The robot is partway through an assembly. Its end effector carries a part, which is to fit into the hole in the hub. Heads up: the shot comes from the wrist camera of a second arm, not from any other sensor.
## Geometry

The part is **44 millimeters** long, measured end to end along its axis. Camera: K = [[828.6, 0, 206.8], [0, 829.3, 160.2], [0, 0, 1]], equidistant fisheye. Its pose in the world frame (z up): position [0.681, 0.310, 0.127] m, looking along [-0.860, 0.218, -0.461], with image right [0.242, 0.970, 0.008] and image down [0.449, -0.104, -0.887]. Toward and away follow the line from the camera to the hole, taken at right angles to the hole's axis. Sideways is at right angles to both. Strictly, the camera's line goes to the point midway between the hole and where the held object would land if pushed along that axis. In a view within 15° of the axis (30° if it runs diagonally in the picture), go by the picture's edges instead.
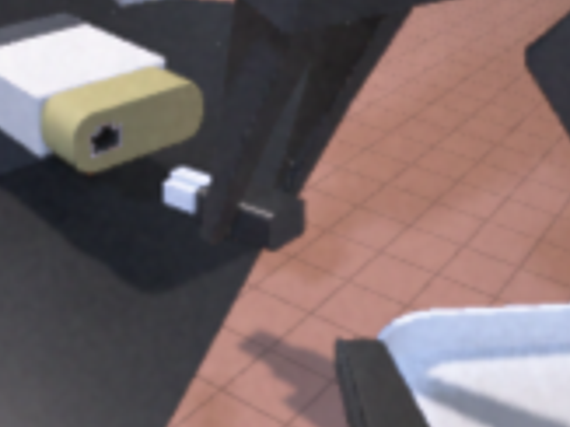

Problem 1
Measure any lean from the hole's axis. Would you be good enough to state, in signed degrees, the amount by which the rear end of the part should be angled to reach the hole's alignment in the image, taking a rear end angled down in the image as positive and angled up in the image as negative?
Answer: +8.8°
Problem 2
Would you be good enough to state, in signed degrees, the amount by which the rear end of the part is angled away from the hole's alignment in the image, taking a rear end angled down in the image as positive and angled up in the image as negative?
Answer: -8.8°
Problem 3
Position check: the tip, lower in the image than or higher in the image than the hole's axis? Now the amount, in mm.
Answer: 0.6 mm lower
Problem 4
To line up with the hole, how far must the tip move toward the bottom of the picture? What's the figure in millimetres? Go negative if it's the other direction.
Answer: -0.6
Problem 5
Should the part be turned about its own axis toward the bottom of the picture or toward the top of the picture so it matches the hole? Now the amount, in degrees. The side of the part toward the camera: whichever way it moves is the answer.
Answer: Unclear from this view: somewhere between 2.0° up and 31.0° down. A closer look or another angle would help.
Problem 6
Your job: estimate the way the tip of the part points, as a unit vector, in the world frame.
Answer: [-0.83, -0.54, -0.10]
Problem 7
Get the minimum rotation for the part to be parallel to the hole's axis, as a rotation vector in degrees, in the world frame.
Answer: [-2, 5, -7]
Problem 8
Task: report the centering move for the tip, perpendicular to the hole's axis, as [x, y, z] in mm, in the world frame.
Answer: [-0.5, 1.1, -0.2]
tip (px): (177, 186)
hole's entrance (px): (106, 140)
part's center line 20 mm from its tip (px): (224, 202)
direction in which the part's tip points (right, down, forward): [-0.73, -0.23, 0.64]
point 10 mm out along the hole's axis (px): (122, 150)
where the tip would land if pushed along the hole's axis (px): (103, 141)
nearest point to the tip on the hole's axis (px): (180, 185)
